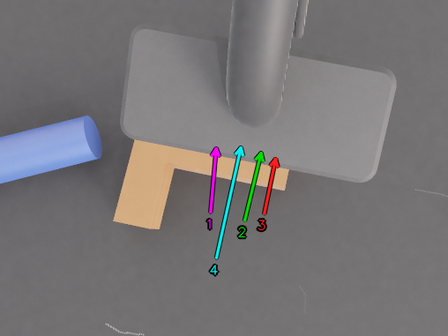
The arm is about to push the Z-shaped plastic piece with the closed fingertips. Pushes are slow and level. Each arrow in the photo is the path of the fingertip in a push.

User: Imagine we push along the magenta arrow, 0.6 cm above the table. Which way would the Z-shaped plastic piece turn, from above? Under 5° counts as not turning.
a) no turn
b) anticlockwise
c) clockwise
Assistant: a
